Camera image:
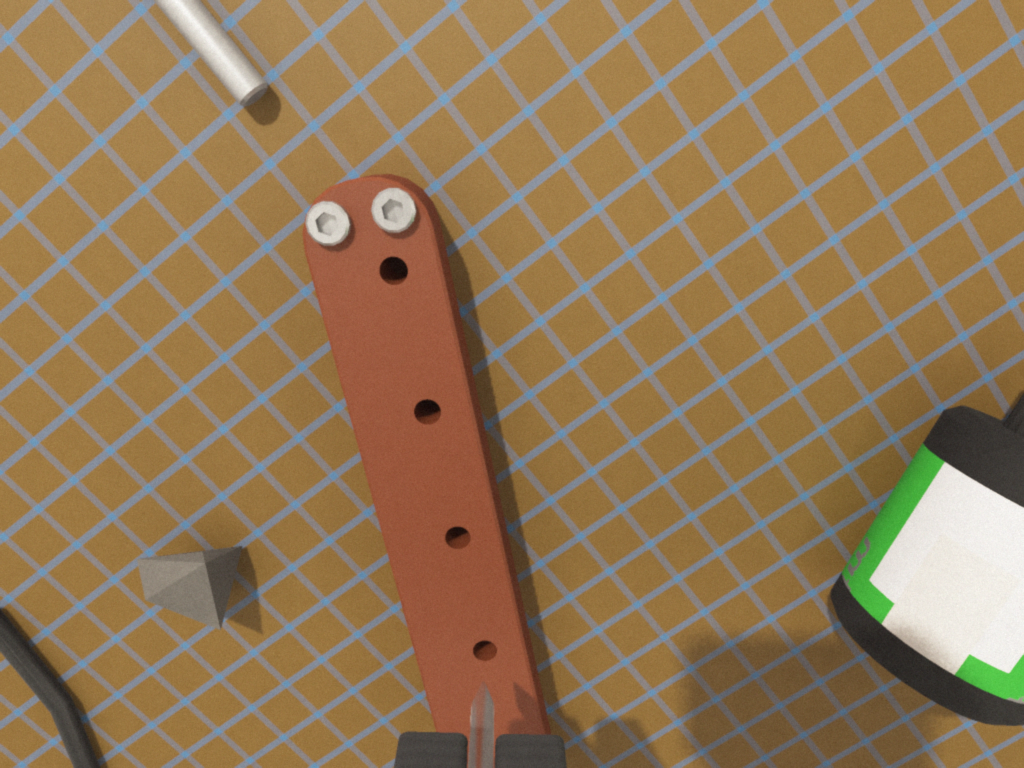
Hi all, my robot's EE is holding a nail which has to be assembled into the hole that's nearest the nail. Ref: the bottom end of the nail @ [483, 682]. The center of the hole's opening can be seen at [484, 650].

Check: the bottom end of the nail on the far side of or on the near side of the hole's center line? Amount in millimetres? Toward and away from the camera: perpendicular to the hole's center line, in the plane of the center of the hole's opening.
near side, 4.1 mm
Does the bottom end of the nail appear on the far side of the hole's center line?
no
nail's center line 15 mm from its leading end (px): [481, 753]
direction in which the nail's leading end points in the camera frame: [-0.01, -0.30, 0.95]
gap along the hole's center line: 13.4 mm
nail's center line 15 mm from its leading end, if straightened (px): [481, 753]
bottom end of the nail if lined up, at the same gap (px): [483, 703]
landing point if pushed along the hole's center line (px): [485, 631]
